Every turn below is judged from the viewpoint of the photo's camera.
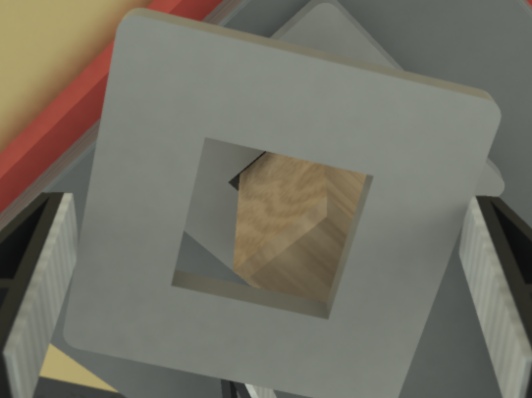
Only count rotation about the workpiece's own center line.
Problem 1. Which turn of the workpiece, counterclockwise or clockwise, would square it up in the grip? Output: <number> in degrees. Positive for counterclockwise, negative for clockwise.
13
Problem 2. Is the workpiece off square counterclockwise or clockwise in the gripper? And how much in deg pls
clockwise, 13 deg
